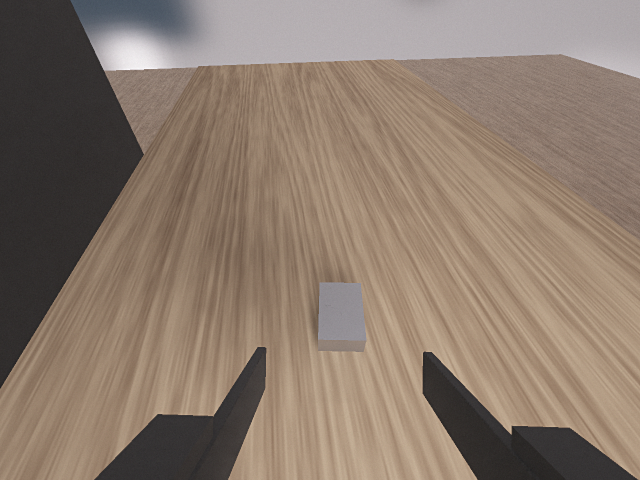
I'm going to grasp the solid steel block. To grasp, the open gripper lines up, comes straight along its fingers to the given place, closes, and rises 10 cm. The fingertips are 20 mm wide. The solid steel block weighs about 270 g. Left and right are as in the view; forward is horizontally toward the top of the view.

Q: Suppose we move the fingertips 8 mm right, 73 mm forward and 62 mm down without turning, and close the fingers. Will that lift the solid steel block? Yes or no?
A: Yes

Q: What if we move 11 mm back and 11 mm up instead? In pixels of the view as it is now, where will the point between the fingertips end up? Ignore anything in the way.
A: (346, 386)

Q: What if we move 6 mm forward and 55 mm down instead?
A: (337, 393)

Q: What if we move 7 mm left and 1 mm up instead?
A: (329, 368)

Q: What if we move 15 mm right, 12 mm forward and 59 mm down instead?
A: (359, 385)

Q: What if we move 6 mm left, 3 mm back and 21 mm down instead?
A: (330, 389)

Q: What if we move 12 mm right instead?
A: (369, 369)

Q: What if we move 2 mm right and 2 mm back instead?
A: (349, 372)

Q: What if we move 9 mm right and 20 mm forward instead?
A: (357, 329)
